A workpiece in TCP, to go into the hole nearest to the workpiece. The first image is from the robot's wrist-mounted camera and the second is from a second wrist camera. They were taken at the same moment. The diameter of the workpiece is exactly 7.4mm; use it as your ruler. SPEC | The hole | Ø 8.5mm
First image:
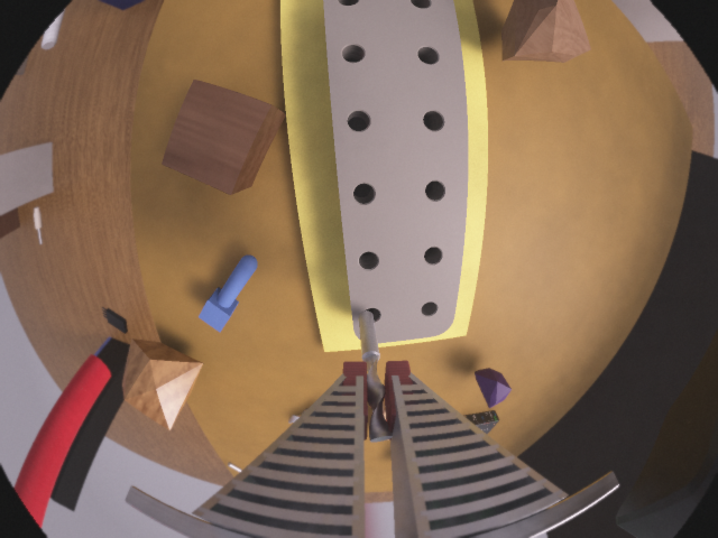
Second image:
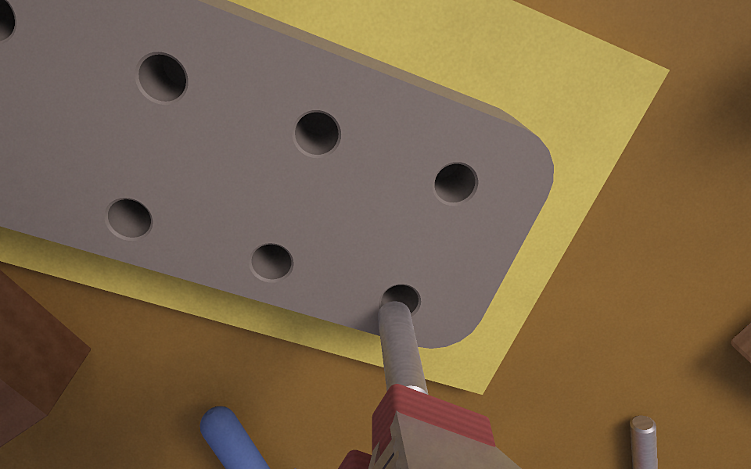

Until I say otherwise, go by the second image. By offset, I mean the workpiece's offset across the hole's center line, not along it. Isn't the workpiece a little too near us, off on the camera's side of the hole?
No

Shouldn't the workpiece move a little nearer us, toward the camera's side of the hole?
Yes

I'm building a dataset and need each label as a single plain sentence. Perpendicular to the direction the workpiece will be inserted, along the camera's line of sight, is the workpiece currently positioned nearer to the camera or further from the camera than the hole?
It is positioned further from the camera.

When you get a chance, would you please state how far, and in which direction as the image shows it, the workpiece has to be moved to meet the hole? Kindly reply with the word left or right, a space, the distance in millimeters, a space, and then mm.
right 1.9 mm
